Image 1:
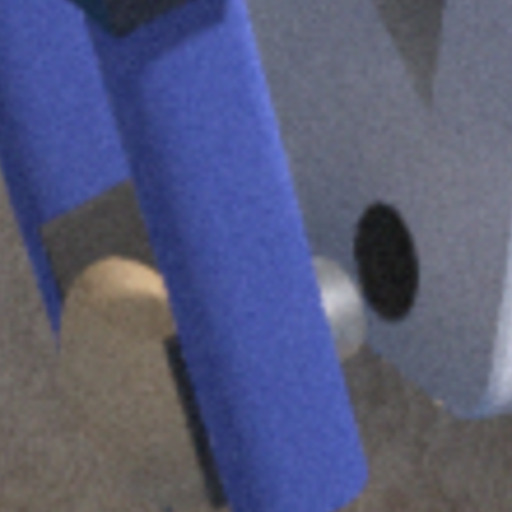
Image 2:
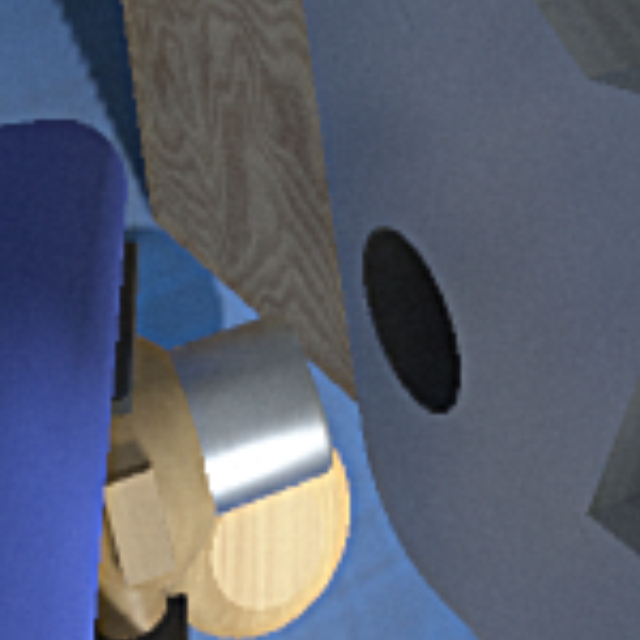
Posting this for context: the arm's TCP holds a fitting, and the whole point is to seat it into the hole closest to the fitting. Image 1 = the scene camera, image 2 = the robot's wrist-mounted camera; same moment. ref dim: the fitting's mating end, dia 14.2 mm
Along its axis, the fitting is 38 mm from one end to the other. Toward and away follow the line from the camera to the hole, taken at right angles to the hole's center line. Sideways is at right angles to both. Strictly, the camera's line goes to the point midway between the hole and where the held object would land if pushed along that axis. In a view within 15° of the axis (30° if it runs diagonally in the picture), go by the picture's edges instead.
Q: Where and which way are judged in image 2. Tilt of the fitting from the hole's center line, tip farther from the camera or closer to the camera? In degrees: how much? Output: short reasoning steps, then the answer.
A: Tip at [303, 389]
10 mm back along its center line: [202, 426]
If it were straight, that would be at [205, 423]
The difference has a component of 5.4 px farther from the camera
At about 3.03 px/mm, that's 5.4 / 3.03 = 1.8 mm
Its rear end leans asin(1.8 / 10) = 10° that way, so its tip points closer to the camera
Final answer: Closer, 10 deg
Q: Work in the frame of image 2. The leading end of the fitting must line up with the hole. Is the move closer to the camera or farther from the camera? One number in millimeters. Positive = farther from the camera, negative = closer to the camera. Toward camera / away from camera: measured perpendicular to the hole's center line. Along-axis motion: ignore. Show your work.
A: Image 2: tip at [303, 389], hole at [408, 318]
Image 1: tip at [335, 305], hole at [386, 262]
Let g be the gap along the axis, d the offset away from image 2's camera, and s the offset downward in image 2
s ≈ 2.9 mm
In image 2 it looks 11.5 mm out along the axis: 0.9 g + 0.43 d - 0.01 s = 11.5
In image 1 it looks 4.5 mm across the axis (down is positive): 1.0 d + 0.02 s = 4.5
Solving: g = 10.7 mm, d = 4.4 mm
Final answer: -4.4
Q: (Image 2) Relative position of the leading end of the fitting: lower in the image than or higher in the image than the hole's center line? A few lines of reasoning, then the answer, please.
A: Tip at [303, 389], hole at [408, 318]
Gap along the axis ≈ 10.6 mm
Pushed straight in, it lands at [401, 356]
Its miss has a component of 33.6 px down in the image
Scale that way ≈ 11.69 px/mm
Offset = 33.6 / 11.69 = 2.9 mm
Final answer: Lower
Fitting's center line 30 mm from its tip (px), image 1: [155, 381]
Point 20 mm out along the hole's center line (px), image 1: [261, 285]
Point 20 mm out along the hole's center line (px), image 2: [215, 382]
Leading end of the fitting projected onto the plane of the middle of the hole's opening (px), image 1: [401, 293]
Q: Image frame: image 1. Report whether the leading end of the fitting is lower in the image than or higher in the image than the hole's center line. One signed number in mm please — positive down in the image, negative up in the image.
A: 4.5
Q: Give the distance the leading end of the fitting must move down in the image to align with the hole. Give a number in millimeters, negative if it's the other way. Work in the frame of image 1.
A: -4.5
